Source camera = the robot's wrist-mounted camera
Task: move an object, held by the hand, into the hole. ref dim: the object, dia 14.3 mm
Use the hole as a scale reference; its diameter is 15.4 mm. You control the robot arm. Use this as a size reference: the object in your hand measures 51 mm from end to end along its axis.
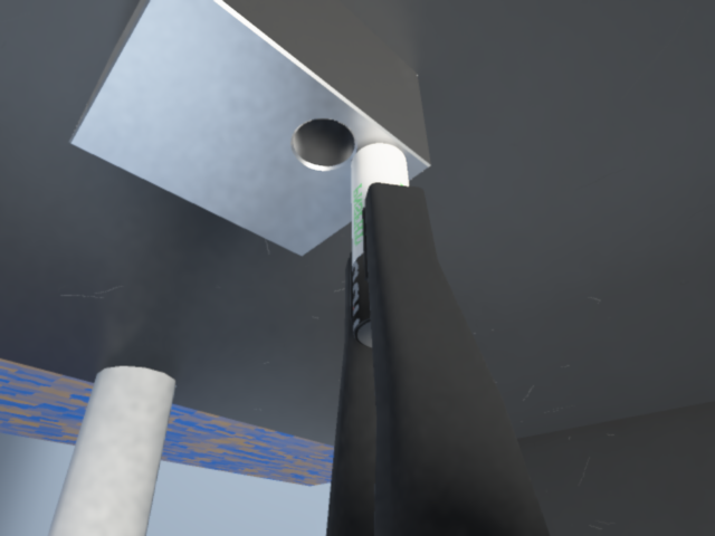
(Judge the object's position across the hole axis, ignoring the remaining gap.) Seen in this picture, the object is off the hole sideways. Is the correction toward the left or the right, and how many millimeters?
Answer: Toward the left, 13.8 mm

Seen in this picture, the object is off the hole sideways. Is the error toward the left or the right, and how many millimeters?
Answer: Toward the right, 13.8 mm

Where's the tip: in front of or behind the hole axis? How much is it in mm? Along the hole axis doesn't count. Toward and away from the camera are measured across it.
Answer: behind, 6.2 mm

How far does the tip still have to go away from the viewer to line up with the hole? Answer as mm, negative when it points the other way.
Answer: -6.2

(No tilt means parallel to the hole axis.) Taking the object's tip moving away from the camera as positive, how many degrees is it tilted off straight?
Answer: 3°

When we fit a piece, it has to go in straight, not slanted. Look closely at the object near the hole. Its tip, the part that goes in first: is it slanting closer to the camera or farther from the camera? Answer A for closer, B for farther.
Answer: B
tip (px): [378, 164]
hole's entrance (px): [324, 145]
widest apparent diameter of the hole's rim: 62 px
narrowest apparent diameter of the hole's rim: 48 px
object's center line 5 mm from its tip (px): [379, 177]
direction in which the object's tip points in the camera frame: [-0.02, -0.80, 0.60]
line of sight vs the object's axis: 41 deg
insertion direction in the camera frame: [-0.02, -0.83, 0.56]
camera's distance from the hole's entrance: 12.1 cm
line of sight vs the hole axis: 41 deg

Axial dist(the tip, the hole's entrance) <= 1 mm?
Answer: yes
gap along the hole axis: 0.4 mm
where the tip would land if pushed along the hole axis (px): [378, 163]
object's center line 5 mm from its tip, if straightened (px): [379, 178]
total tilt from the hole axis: 3 deg
